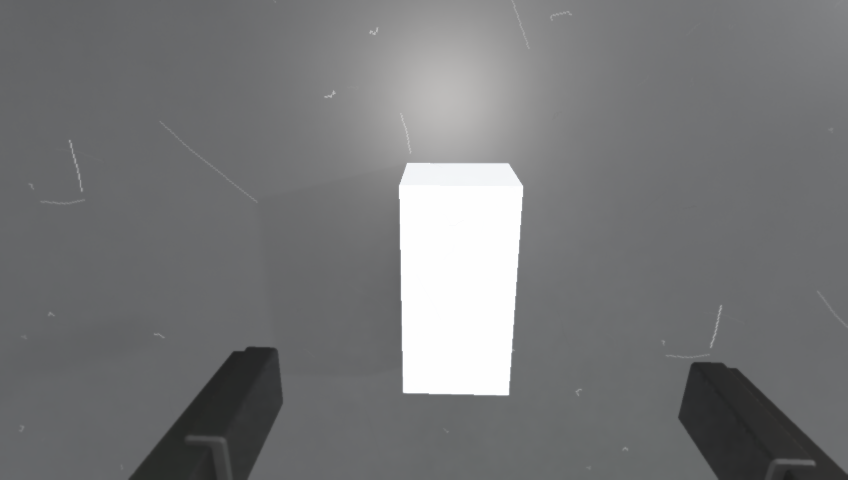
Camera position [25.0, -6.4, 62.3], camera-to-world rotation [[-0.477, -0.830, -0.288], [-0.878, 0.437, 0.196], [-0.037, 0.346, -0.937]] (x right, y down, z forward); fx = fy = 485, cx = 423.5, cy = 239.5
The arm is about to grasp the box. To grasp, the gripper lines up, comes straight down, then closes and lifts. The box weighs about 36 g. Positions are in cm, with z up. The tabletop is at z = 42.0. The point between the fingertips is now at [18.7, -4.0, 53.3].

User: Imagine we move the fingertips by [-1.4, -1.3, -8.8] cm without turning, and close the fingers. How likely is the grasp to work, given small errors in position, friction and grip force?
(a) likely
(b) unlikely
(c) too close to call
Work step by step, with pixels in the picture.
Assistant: Open fingertips: [397, 254] and [622, 260]
Their height above the table: 2.5 cm
Way in: clear.
The fingers overlap it by 1.4 cm from their tips.
Width at the pads: 4.3 cm
Once gripped, the pads press on it about 5° from head-on.
Weight: about 36 g
Center of mass: [456, 276], 1.1 cm horizontally from the middle of where it's gripped
The pads can hold that.
Answer: a
